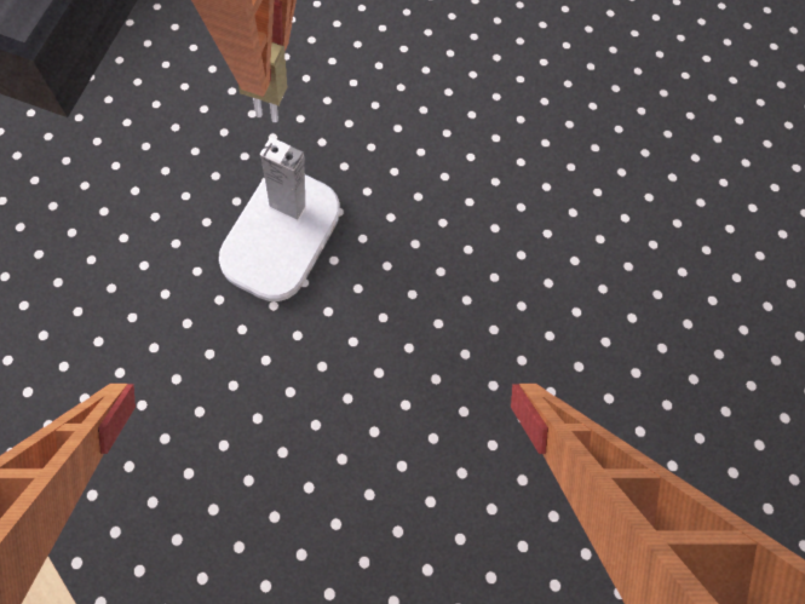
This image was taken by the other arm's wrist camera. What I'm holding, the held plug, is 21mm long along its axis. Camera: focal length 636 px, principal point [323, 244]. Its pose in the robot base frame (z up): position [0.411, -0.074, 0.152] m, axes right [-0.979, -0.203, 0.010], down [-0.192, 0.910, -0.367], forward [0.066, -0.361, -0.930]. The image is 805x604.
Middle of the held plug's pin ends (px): [267, 117]
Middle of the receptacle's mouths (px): [282, 152]
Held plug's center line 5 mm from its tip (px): [265, 103]
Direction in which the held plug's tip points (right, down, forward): [-0.01, 0.37, 0.93]
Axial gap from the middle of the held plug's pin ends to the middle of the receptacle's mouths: 8.2 mm
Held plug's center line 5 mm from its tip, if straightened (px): [265, 103]
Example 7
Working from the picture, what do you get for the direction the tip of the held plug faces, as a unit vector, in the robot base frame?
[0.00, 0.00, -1.00]
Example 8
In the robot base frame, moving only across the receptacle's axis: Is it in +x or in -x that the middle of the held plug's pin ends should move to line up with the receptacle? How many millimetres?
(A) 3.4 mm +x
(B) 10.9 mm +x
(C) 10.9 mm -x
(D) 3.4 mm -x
D
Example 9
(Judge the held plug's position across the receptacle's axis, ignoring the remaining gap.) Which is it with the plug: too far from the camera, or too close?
Too far from the camera, 3.9 mm.
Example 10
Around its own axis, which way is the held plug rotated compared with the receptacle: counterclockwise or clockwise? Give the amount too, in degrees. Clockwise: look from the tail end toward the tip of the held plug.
Counterclockwise, 7.5°
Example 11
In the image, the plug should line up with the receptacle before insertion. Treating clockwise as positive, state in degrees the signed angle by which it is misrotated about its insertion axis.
-7.5°
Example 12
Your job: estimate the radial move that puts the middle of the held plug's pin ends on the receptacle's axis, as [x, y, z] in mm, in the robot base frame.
[-3.4, 2.9, 0.0]
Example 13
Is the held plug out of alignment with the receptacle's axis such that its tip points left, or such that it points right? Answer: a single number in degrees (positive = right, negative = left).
0.0
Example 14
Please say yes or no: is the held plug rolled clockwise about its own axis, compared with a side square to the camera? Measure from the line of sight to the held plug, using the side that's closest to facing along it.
Yes
